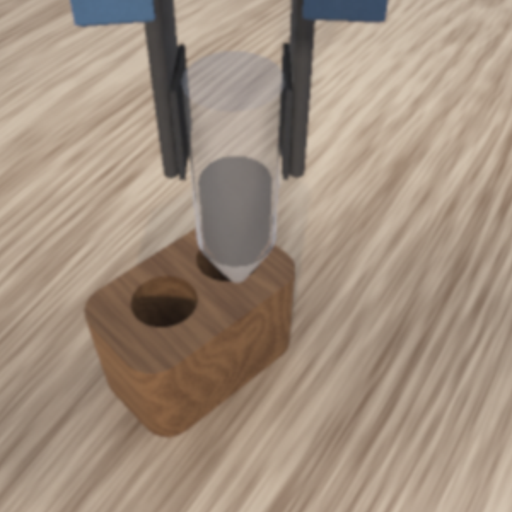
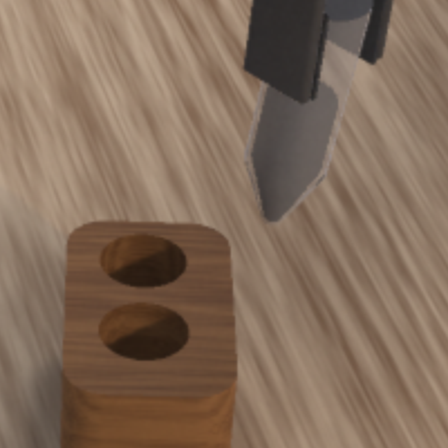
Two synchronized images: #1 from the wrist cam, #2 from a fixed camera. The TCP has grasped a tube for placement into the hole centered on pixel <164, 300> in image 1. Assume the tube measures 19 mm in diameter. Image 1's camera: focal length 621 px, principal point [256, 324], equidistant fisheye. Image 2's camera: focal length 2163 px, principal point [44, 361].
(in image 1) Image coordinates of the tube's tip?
[237, 275]
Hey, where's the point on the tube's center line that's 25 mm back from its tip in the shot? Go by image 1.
[236, 213]
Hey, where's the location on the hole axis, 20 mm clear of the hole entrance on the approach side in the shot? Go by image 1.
[156, 257]
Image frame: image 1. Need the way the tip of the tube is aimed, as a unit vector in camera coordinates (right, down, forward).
[-0.01, 0.50, 0.86]
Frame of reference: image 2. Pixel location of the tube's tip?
[271, 218]
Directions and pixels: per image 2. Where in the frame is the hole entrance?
[143, 331]
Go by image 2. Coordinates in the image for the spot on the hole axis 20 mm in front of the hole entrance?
[147, 264]
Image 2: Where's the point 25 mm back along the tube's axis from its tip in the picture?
[292, 135]
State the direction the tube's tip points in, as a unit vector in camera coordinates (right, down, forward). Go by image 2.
[-0.11, 0.69, 0.71]
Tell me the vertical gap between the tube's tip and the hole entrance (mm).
29
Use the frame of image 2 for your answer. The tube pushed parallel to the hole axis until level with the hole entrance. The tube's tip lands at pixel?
[261, 317]
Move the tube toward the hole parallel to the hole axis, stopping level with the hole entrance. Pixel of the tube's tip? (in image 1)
[239, 341]
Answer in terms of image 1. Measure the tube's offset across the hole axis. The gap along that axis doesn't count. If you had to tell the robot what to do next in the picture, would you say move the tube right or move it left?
I'd say move it left.
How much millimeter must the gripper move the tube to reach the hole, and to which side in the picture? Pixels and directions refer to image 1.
22 mm to the left
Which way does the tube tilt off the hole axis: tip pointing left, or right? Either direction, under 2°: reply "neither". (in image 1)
neither
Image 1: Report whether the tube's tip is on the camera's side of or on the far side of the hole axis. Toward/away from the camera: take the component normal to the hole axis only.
camera's side
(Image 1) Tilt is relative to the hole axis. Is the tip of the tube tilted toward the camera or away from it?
away
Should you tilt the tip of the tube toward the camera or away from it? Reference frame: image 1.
toward
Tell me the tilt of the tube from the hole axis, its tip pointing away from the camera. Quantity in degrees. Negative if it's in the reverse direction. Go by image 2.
5
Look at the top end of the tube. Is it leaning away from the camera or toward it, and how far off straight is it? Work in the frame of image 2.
Toward the camera, 5 degrees
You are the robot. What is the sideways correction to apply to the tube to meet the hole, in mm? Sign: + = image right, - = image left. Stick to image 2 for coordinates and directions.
-28 mm
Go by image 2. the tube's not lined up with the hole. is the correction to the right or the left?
to the left
